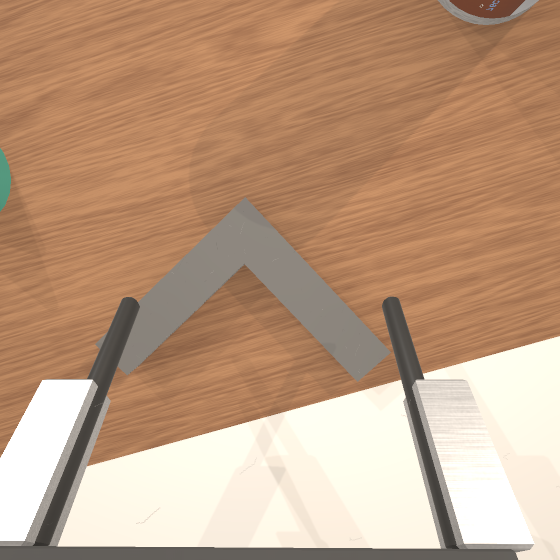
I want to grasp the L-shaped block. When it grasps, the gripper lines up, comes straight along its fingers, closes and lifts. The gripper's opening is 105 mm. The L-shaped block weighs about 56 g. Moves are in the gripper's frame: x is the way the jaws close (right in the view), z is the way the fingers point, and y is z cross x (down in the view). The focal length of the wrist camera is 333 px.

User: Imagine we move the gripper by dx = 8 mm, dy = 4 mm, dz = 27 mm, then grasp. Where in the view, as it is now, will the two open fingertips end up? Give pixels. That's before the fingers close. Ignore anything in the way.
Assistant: (173, 265) and (384, 265)

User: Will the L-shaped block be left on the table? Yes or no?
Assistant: Yes

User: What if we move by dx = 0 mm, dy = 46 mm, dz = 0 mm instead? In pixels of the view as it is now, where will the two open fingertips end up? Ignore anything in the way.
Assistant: (166, 356) and (363, 356)

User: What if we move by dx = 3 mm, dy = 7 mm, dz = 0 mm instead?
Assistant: (150, 311) and (384, 311)
